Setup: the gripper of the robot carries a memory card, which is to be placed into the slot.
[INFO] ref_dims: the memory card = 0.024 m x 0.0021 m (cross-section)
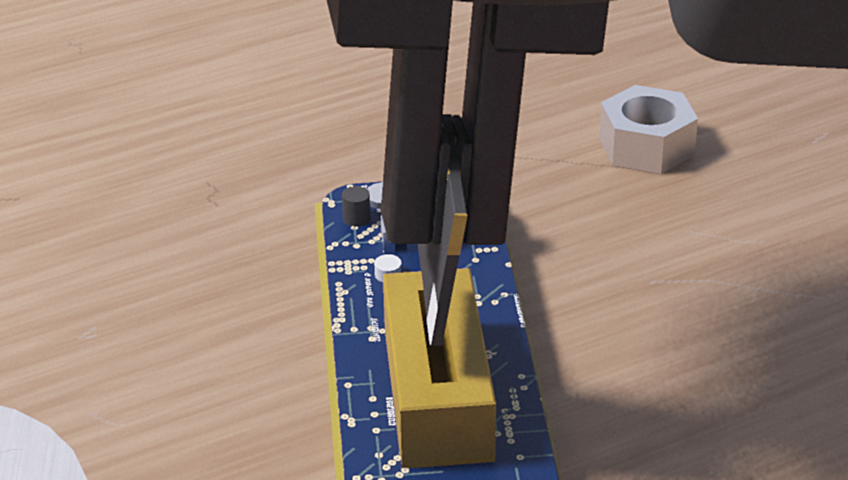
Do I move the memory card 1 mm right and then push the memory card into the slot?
Not yet. Tilt the memory card's rear end 7.5 deg left and 9.1 deg to the far side, pivoting on its leading end. Then make that move, and push it straight in.
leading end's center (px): (429, 294)
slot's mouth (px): (436, 334)
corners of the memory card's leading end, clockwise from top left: (417, 245), (429, 245), (442, 346), (430, 346)
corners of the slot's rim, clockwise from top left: (417, 290), (441, 288), (457, 381), (431, 383)
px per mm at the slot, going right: 5.6
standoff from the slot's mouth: 8 mm
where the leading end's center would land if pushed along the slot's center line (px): (430, 331)
